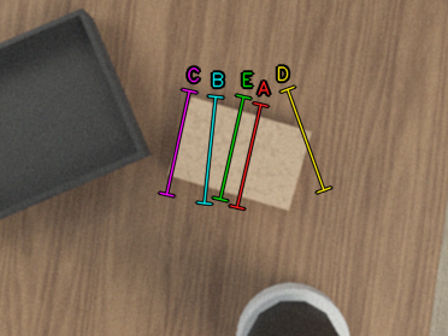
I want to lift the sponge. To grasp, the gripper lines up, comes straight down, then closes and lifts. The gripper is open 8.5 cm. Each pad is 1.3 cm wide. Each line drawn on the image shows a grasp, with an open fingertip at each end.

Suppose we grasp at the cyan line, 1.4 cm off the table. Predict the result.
It's held firmly, and lifts cleanly.
